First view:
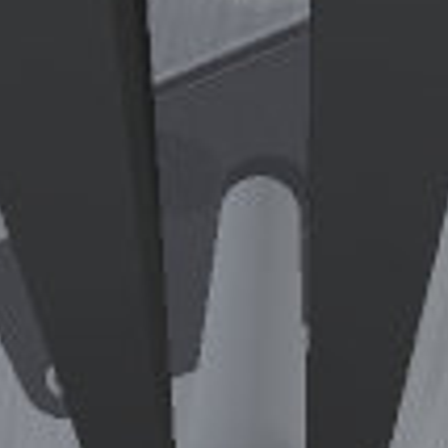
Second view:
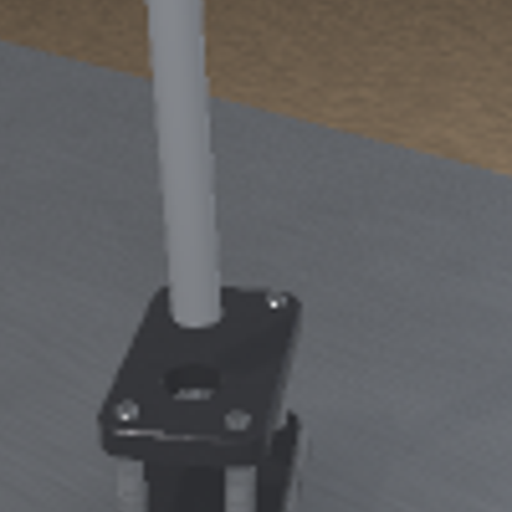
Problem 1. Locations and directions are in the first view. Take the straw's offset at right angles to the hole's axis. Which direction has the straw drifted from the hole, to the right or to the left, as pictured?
It has drifted to the left.
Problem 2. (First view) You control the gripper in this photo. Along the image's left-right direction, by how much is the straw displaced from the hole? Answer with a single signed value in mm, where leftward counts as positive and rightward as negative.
+0.9 mm
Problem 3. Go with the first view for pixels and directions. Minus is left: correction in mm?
0.9 mm
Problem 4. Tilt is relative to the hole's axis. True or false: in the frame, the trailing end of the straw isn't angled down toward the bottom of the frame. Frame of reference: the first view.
False
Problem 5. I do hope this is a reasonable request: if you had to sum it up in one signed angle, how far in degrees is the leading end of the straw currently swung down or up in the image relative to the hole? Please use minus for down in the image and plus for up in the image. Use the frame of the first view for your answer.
+3°
